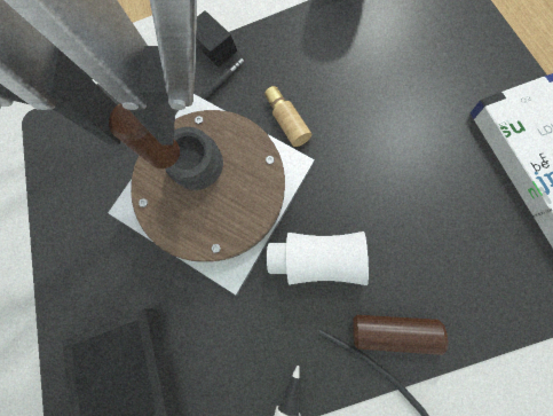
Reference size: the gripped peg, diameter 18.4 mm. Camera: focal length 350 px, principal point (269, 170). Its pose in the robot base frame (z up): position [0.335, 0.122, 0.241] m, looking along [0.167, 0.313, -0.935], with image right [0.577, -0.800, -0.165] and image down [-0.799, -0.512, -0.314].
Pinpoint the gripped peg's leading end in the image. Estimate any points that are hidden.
(164, 153)

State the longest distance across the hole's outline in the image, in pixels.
36 px

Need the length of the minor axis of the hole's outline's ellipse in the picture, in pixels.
33 px

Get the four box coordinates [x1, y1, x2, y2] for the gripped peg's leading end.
[151, 141, 177, 166]

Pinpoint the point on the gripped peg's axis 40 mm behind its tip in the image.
(137, 127)

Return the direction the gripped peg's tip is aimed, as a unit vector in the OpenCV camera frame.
[0.00, 0.24, 0.97]

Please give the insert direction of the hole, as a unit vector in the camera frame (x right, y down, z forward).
[0.03, 0.24, 0.97]

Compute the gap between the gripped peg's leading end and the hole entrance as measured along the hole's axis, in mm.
15.4 mm

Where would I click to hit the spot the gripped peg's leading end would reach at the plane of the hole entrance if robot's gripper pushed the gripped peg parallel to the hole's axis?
(172, 161)

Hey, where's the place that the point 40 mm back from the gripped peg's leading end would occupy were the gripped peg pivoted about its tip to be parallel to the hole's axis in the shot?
(134, 127)

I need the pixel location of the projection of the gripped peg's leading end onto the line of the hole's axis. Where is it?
(178, 143)

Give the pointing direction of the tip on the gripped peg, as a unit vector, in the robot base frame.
[-0.03, 0.18, -0.98]

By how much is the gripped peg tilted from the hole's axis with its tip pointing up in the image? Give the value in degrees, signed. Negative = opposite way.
0

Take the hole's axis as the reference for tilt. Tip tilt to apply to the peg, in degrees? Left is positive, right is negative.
-2°

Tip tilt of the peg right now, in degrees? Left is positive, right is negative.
+2°

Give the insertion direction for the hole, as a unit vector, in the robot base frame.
[-0.01, 0.15, -0.99]

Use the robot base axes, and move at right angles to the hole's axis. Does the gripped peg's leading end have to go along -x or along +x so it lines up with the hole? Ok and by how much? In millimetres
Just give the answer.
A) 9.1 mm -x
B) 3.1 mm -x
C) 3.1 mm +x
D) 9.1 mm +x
D

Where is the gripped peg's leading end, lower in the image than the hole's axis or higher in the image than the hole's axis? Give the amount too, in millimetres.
lower, 5.8 mm

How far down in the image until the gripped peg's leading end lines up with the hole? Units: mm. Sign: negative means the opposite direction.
-5.8

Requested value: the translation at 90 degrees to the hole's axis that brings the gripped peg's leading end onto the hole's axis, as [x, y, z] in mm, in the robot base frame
[9.1, -2.8, -0.5]

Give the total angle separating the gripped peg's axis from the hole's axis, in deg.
2°
